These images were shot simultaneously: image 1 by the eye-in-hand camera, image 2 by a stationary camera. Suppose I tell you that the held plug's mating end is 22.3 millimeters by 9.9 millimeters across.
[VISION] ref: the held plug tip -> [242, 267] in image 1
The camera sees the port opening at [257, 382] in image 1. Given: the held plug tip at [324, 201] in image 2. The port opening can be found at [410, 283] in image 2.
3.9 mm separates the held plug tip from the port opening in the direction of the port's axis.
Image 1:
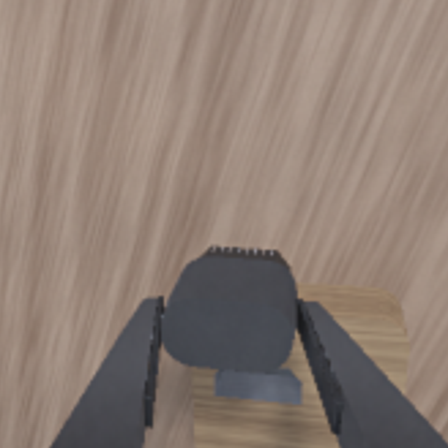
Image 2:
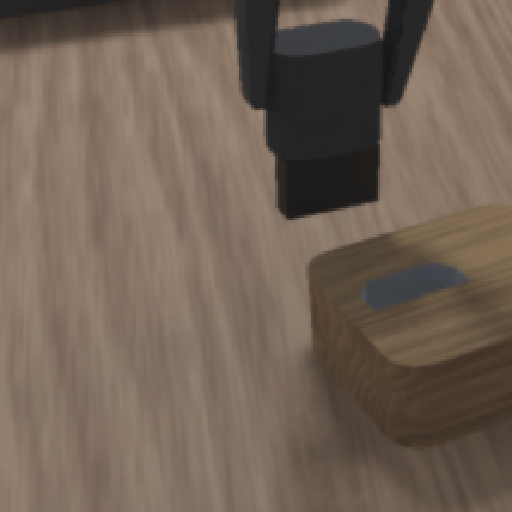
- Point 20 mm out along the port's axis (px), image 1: [247, 426]
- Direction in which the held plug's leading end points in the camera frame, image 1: [0.22, -0.35, 0.91]
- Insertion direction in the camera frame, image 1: [0.27, -0.36, 0.90]
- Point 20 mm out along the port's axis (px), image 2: [409, 198]
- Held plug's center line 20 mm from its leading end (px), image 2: [323, 116]
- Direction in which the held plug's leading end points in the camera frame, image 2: [-0.03, 0.75, 0.66]
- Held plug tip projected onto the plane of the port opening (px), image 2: [325, 217]
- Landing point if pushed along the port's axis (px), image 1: [244, 261]
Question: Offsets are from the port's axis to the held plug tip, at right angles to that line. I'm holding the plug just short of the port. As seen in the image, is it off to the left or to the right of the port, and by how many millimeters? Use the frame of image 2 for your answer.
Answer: To the left, 18 mm
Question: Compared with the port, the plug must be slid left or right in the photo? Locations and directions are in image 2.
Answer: Right
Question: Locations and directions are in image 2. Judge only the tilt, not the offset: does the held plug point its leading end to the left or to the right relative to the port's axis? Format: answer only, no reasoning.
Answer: Left
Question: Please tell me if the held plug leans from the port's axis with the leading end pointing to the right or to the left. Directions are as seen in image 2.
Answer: Left
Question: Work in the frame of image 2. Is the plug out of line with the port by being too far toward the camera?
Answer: No
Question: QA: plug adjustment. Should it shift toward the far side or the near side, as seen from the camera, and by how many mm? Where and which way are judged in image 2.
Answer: Near side, 29 mm
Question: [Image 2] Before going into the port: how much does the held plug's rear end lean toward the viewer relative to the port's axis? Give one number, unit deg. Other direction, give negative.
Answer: -1
